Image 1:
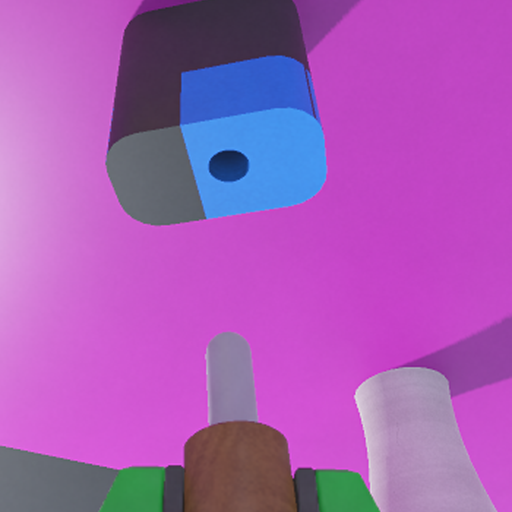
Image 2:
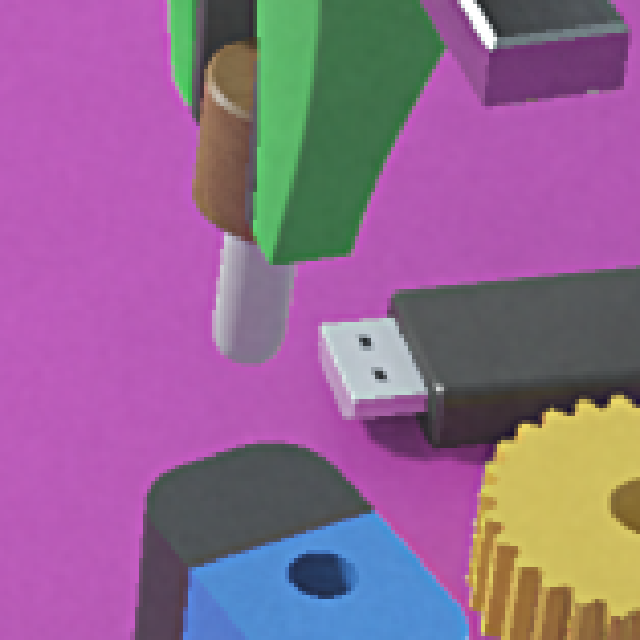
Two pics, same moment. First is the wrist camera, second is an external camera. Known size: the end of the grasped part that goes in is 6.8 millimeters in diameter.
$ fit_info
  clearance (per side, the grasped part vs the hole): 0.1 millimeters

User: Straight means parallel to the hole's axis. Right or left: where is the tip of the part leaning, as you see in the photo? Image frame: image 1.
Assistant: left

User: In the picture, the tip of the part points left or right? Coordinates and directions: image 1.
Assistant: left

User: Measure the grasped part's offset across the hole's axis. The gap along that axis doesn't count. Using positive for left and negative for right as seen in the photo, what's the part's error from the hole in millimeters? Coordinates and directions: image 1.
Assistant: +1.5 mm

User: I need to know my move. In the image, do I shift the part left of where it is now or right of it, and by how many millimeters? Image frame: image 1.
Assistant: Right of it, 1.5 mm

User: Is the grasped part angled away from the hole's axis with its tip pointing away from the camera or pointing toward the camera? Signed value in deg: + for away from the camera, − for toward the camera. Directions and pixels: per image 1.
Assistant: 1.1

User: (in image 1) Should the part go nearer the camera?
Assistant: Yes

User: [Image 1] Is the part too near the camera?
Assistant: No
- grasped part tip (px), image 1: (227, 336)
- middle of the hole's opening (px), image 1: (228, 166)
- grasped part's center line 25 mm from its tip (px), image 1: (239, 495)
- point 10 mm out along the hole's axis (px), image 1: (231, 207)
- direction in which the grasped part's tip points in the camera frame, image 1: [-0.04, -0.74, 0.67]
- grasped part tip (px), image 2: (245, 356)
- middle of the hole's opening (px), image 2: (322, 575)
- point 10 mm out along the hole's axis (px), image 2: (332, 496)
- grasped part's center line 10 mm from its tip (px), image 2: (257, 271)
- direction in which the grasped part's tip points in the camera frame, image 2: [-0.06, 0.73, 0.68]
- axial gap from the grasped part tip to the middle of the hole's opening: 27.9 mm
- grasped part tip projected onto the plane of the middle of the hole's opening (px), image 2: (222, 584)
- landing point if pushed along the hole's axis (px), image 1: (222, 209)

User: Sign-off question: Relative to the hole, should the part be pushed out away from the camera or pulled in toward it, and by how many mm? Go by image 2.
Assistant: Out away from the camera, 3.0 mm

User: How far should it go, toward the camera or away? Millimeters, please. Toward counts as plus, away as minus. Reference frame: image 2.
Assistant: -3.0 mm
